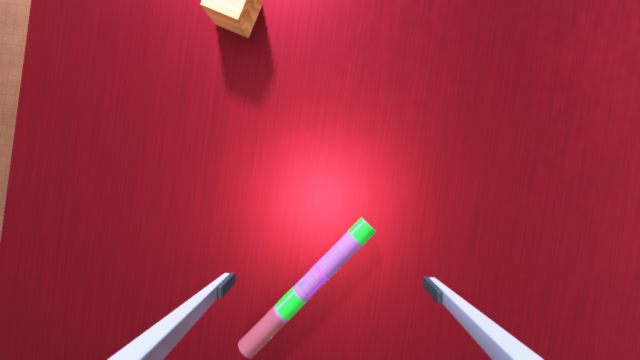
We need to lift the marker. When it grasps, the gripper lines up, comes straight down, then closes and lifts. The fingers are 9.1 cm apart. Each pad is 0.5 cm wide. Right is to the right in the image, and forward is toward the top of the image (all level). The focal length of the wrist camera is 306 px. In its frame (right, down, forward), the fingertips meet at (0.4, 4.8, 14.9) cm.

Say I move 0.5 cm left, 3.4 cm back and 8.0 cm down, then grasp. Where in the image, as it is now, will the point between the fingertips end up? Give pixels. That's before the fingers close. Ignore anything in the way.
(321, 288)

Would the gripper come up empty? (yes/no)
yes
